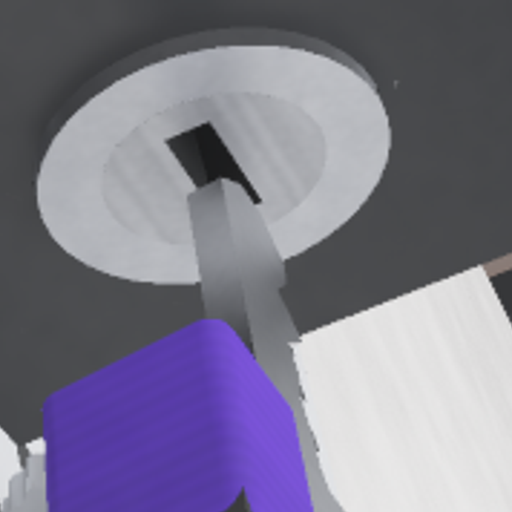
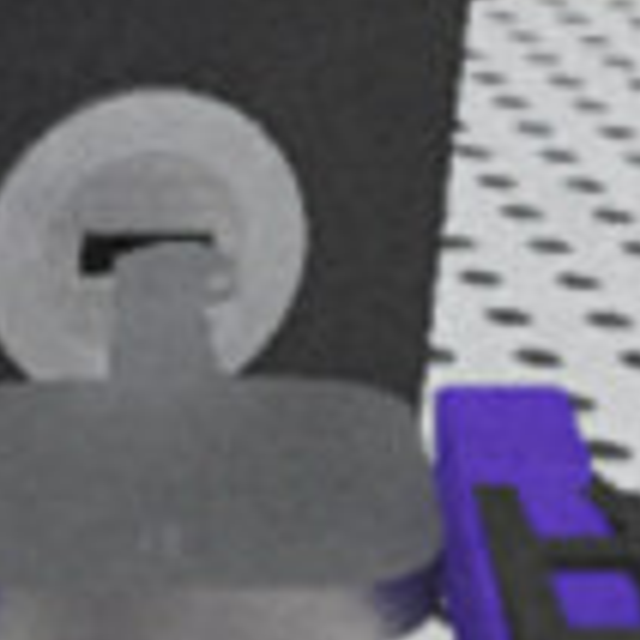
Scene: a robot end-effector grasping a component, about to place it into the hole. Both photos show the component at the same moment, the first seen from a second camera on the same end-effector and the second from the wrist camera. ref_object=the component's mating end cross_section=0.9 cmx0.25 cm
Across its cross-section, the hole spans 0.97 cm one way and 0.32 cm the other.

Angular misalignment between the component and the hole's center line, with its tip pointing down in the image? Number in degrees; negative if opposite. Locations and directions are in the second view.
2

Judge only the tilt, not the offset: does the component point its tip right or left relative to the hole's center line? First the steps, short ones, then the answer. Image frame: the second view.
Tip at (181, 260)
50 mm back along its center line: (181, 586)
If it were straight, that would be at (447, 597)
The difference has a component of 256.8 px left
At about 18.25 px/mm, that's 256.8 / 18.25 = 14.1 mm
Its tail end leans asin(14.1 / 50) = 16° that way, so its tip points right
Answer: right

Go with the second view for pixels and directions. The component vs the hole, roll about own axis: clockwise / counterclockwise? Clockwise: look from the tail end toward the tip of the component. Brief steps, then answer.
Across its tip, its midline runs from (161, 260) to (200, 260)
Matched to the hole, that would run from (161, 258) to (200, 261)
So it's rolled about 5° counterclockwise
Answer: counterclockwise

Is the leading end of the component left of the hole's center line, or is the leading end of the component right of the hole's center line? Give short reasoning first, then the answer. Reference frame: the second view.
Tip at (181, 260), hole at (145, 253)
Gap along the axis ≈ 1.7 mm
Pushed straight in, it lands at (174, 251)
Its miss has a component of 28.3 px right
Scale that way ≈ 13.84 px/mm
Offset = 28.3 / 13.84 = 2.0 mm
Answer: right
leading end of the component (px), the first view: (233, 207)
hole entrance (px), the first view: (214, 171)
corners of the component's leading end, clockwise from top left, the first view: (206, 202), (240, 184), (260, 212), (226, 230)
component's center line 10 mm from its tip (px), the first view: (251, 302)
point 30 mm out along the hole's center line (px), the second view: (281, 430)
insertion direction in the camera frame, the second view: [-0.28, -0.21, 0.94]
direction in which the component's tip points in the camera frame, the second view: [0.00, -0.19, 0.98]
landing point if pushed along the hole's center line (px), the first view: (227, 187)
